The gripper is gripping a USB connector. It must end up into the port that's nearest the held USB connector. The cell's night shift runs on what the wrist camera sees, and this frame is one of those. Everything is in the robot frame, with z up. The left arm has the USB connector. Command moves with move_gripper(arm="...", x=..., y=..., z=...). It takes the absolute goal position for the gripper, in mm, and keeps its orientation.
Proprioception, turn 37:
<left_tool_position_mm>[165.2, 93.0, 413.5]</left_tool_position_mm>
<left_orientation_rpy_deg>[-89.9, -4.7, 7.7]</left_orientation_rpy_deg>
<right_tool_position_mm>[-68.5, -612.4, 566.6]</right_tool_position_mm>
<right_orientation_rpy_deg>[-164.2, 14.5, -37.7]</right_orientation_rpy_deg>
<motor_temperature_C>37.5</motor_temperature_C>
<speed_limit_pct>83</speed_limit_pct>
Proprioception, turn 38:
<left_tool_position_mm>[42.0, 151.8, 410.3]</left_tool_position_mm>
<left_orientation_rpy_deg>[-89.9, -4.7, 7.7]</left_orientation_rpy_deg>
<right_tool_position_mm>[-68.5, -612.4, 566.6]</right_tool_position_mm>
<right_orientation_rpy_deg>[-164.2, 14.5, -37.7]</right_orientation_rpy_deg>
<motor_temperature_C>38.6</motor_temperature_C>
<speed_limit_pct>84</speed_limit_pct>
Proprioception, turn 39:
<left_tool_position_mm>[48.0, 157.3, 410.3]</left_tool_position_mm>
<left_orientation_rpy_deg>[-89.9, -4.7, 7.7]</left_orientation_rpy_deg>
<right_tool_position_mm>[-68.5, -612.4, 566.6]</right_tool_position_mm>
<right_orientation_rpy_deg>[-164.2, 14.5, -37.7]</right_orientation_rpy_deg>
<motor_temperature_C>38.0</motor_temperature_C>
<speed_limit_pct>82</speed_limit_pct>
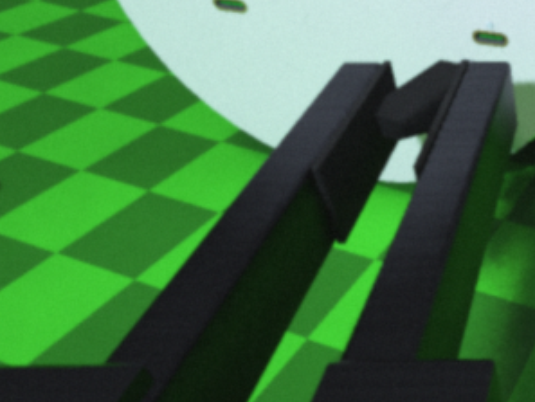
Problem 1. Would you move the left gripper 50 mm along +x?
move_gripper(arm="left", x=98.0, y=157.3, z=410.3)
